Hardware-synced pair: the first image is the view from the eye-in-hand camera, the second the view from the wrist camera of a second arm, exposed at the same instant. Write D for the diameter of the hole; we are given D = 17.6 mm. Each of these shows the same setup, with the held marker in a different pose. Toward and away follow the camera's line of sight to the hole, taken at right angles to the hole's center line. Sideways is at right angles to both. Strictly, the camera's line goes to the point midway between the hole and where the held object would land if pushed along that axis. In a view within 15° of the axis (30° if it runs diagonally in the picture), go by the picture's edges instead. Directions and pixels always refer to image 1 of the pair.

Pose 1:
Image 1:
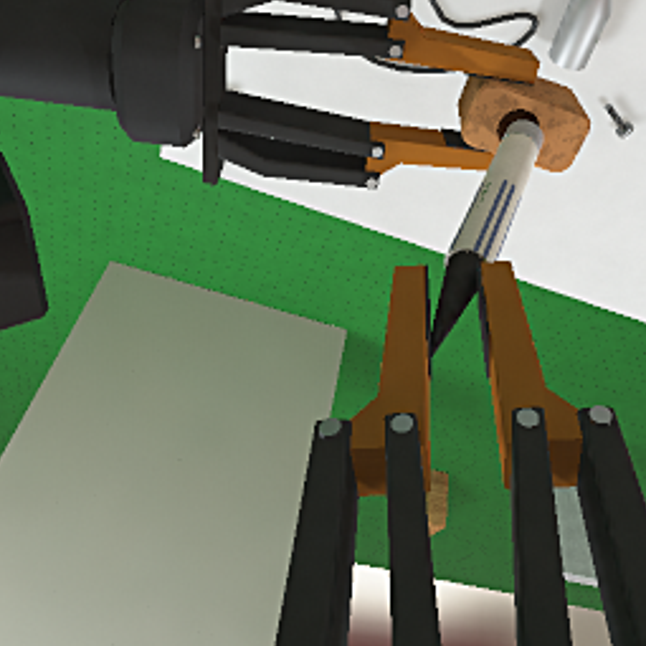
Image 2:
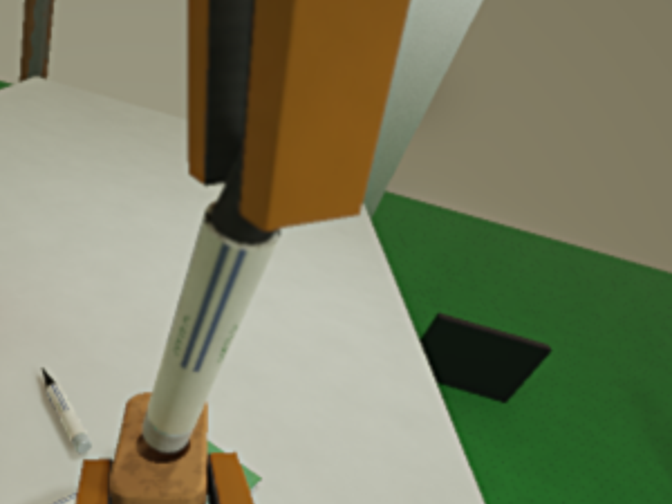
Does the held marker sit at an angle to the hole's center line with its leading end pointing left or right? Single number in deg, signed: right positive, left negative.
22
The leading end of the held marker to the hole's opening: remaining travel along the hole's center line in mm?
2.6 mm

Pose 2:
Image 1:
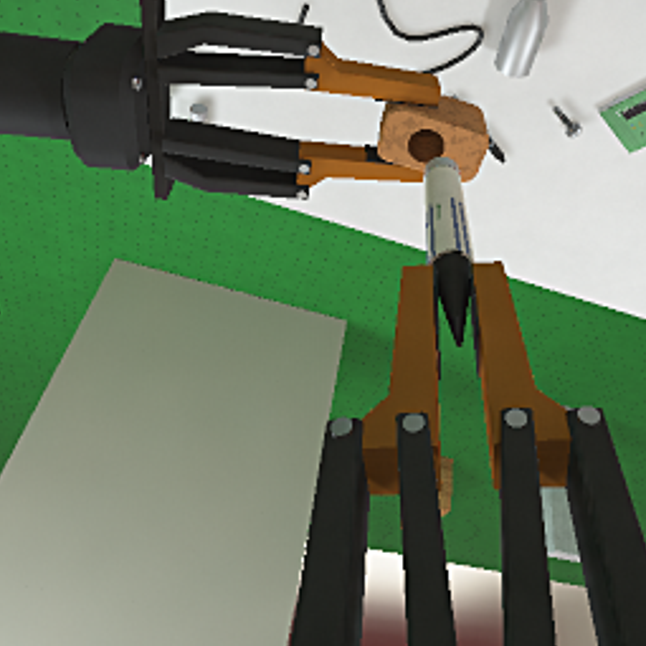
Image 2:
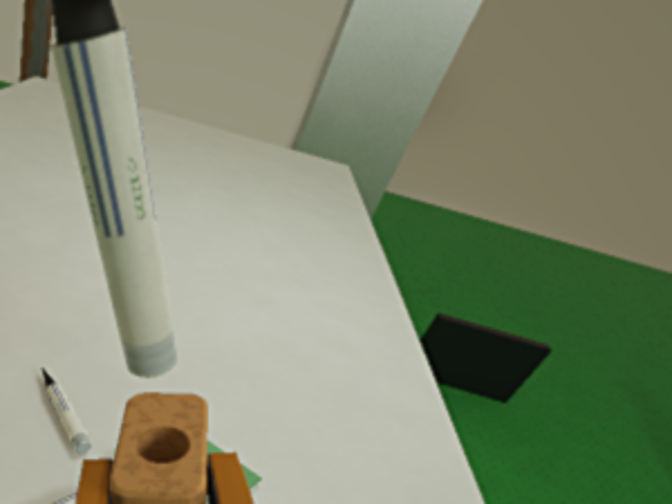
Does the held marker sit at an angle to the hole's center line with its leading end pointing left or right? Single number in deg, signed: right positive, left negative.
-1
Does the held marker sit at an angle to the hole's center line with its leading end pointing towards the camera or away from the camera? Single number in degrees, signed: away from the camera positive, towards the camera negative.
6
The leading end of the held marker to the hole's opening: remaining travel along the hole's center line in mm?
26.5 mm

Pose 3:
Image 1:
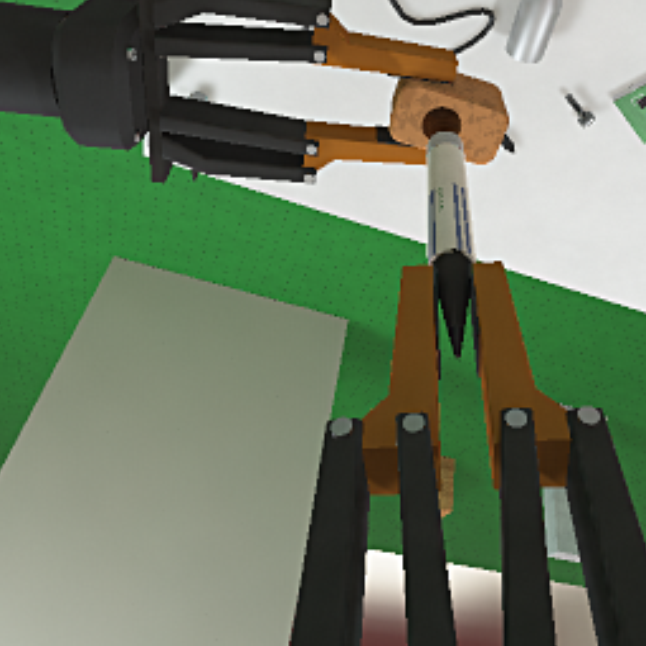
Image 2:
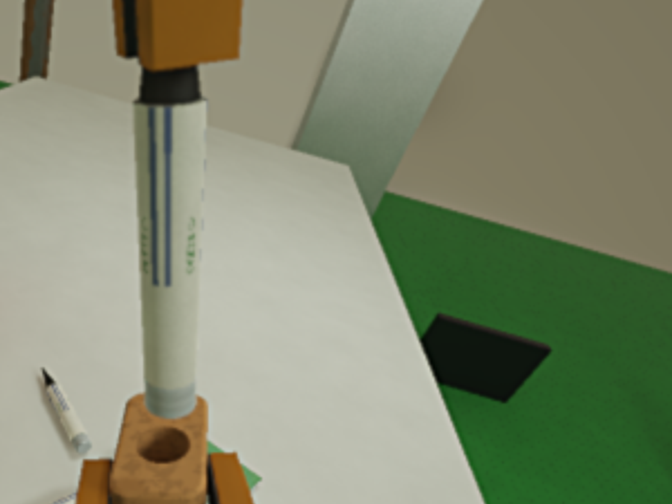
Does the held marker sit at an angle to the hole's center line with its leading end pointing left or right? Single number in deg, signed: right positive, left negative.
1
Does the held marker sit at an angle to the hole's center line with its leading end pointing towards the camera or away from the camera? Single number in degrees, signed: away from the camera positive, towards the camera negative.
-1
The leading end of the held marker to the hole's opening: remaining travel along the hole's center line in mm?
14.5 mm

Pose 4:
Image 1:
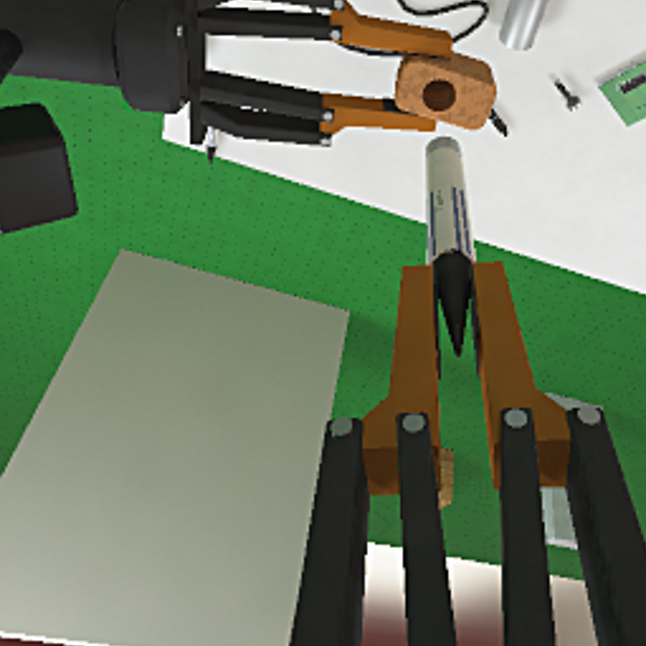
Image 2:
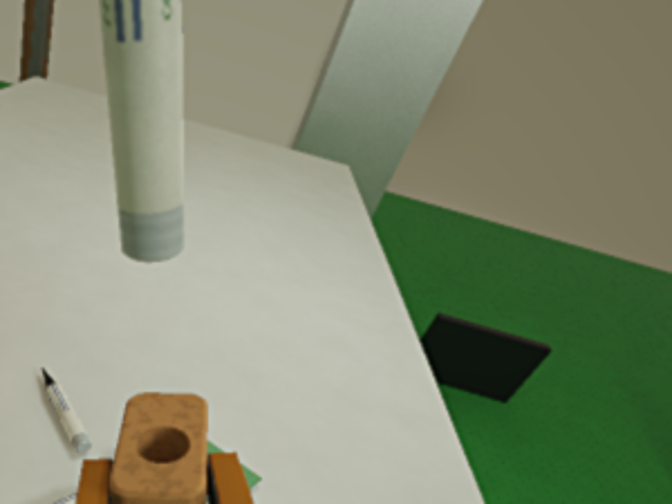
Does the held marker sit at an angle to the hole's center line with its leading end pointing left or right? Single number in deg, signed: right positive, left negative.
0
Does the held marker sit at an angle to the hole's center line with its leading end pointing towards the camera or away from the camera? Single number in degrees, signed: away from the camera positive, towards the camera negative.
0
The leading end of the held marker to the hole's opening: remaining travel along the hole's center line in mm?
63.6 mm

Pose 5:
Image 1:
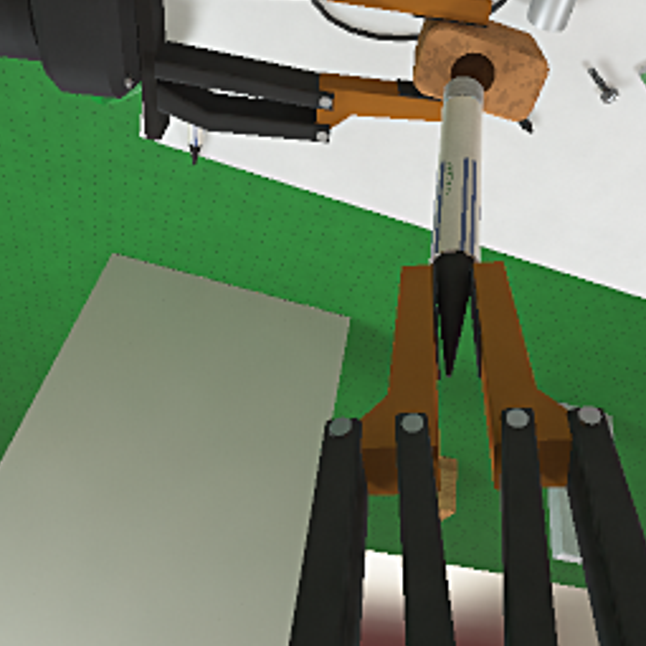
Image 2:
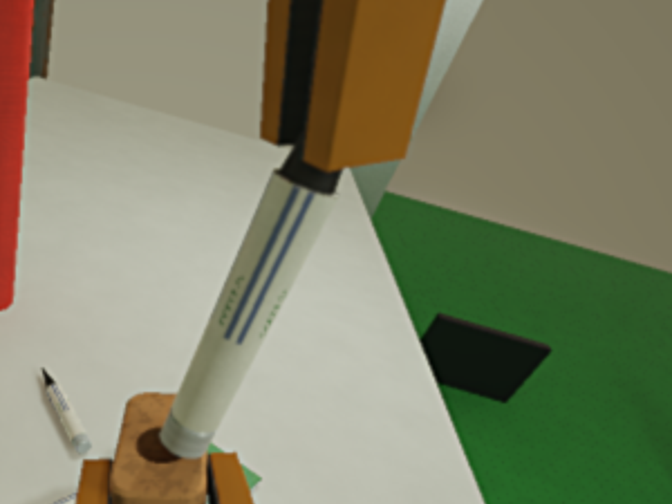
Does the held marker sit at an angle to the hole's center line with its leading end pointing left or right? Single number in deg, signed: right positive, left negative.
9
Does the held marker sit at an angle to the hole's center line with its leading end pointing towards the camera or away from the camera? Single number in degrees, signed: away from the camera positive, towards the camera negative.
-18
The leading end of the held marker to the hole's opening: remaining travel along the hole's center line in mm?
2.4 mm
